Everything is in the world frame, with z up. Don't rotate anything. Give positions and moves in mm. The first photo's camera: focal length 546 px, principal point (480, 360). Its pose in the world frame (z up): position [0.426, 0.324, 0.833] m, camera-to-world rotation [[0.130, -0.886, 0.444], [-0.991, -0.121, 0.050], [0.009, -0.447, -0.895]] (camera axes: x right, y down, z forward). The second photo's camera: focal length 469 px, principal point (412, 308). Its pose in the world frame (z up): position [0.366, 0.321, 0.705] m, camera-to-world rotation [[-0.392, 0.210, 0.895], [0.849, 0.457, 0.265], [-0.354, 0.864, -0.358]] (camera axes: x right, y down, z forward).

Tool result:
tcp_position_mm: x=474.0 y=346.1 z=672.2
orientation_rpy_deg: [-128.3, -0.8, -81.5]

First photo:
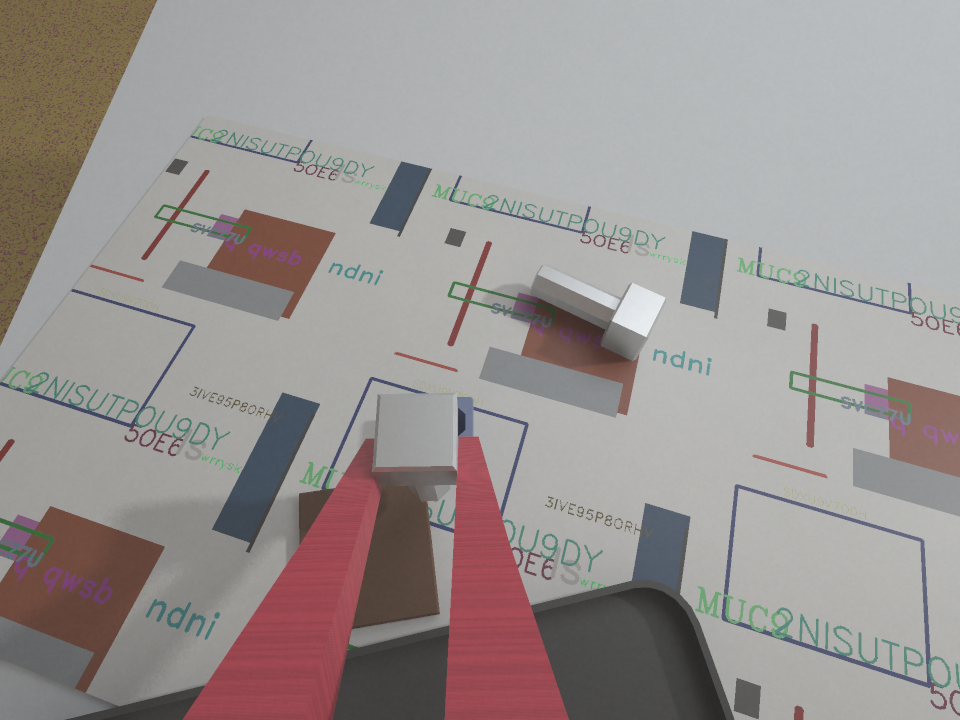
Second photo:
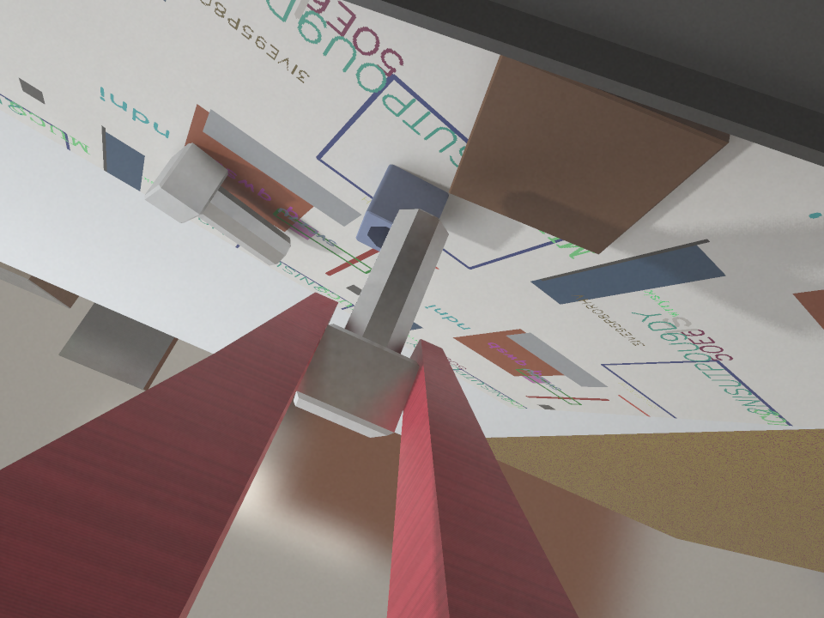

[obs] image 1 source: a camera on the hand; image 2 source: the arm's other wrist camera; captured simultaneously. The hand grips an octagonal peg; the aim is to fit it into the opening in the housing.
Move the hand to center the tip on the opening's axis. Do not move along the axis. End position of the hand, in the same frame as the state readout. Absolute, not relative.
x=497.9 y=344.5 z=672.2
